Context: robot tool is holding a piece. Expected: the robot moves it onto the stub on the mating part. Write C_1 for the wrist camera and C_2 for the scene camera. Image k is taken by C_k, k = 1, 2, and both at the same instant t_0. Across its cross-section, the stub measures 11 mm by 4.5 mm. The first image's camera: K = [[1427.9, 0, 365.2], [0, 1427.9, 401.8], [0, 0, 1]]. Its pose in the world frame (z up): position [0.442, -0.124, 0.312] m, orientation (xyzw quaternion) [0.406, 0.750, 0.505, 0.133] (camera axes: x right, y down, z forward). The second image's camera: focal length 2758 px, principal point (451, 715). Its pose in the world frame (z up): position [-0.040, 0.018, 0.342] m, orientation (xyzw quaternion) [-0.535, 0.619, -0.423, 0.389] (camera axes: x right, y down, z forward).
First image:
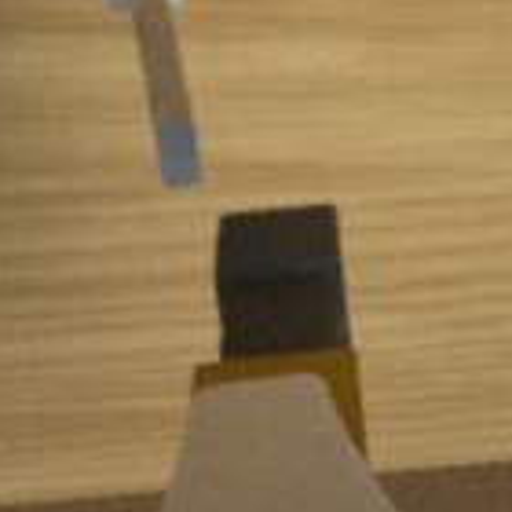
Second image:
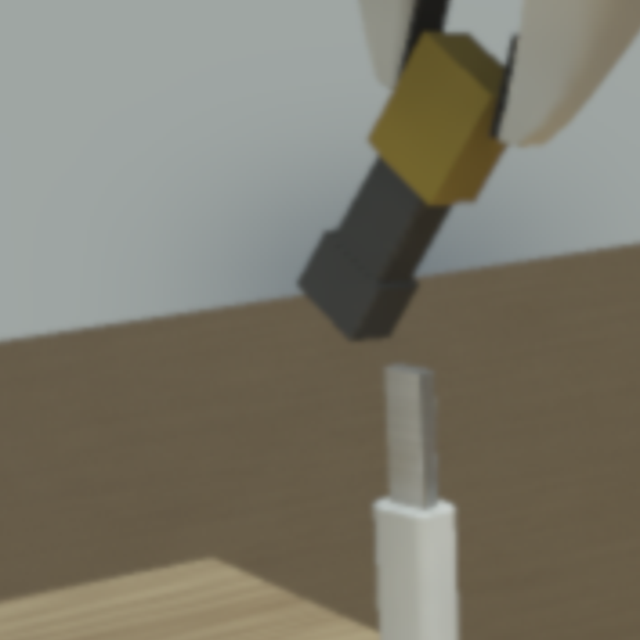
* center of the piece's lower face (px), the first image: (286, 288)
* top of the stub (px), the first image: (179, 156)
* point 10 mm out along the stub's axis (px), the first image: (193, 229)
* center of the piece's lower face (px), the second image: (342, 311)
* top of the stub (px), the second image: (409, 369)
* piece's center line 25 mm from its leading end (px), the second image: (394, 217)
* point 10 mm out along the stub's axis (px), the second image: (407, 323)
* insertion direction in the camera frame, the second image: [0.03, 0.94, 0.34]
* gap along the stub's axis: 13.0 mm
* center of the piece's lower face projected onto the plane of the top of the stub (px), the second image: (345, 371)
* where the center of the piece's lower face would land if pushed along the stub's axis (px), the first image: (266, 197)

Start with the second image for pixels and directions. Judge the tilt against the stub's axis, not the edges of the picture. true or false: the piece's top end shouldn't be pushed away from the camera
false

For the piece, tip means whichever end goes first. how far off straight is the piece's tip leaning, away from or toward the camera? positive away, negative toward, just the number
+19.0°

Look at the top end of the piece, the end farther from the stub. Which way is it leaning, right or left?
Right

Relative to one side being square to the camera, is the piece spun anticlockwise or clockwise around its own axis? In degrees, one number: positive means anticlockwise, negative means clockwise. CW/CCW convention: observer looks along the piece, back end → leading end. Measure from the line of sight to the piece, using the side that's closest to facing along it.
-33.6

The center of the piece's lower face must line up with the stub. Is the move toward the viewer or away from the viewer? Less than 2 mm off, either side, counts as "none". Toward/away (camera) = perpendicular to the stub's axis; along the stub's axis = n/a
none

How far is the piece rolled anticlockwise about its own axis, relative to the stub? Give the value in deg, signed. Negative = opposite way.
1.7

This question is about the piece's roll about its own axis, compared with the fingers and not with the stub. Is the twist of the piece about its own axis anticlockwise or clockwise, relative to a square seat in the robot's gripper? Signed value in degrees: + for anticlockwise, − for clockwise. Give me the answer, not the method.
0.5

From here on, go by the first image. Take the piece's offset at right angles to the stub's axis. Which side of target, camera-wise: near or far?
Far.

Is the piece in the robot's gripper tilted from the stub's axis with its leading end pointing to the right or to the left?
right

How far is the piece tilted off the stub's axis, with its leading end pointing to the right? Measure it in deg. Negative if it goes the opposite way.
6.0

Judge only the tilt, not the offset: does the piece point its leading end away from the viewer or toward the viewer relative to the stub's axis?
away

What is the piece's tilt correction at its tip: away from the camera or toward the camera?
The tip needs 33.1° toward the camera.
